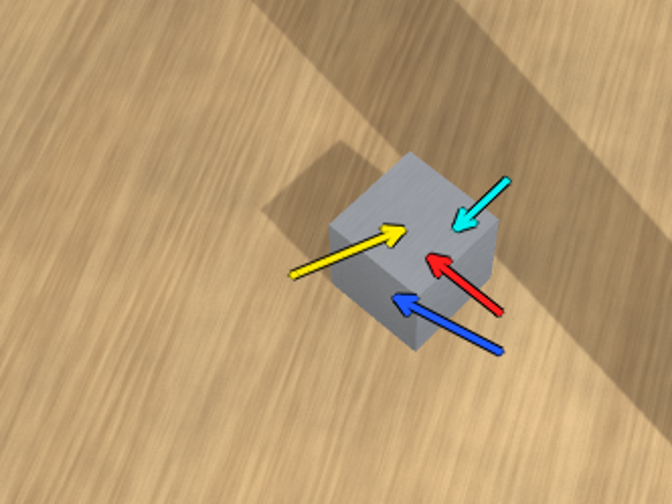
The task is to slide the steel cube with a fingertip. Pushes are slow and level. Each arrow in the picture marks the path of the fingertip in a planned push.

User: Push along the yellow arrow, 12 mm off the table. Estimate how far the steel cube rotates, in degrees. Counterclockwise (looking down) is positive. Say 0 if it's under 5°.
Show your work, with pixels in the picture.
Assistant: The push goes from [292, 275] to [401, 230].
In the picture, it goes mostly right.
The center of mass is at [412, 252]. Projected to the push's height, it's at [411, 266].
The push's line passes above the center of mass.
Pushing right, above the center of mass, turns it clockwise.
Answer: -34
